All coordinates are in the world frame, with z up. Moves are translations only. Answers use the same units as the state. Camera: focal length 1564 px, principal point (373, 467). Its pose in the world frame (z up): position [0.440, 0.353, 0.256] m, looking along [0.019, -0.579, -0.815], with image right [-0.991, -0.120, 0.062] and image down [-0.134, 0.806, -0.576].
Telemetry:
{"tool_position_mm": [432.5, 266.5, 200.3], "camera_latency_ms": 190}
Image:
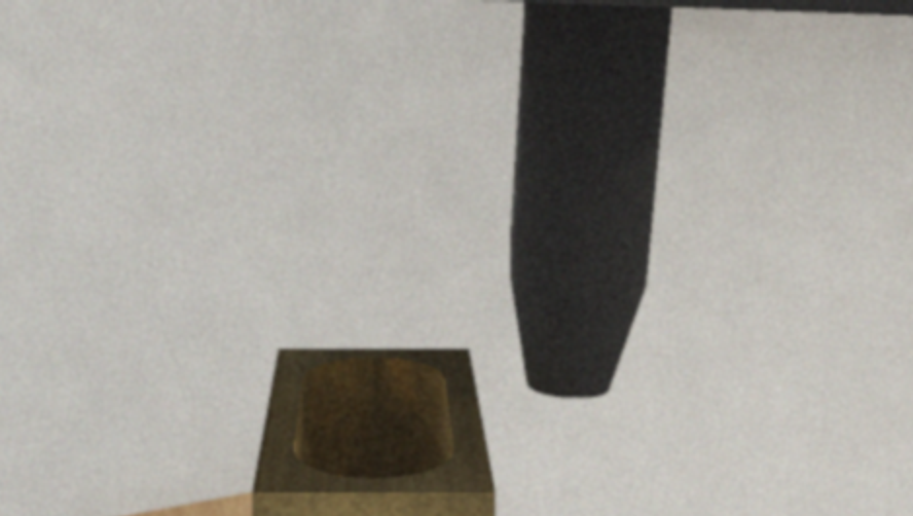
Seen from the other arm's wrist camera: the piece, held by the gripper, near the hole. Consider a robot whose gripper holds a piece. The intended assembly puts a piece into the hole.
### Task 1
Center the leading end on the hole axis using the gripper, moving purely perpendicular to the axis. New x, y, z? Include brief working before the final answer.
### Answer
Now at [432.5, 266.5, 200.3]
Move by [12.7, 7.4, 2.8]
x: 432.5 + 12.7 = 445.2
y: 266.5 + 7.4 = 273.9
z: 200.3 + 2.8 = 203.1
=> [445.2, 273.9, 203.1]
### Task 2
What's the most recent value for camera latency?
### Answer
190 ms
